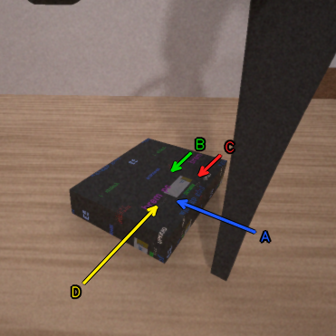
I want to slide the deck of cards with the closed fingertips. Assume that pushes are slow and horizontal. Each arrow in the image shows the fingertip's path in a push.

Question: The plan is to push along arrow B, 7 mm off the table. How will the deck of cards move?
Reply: It slides along with almost no turn.
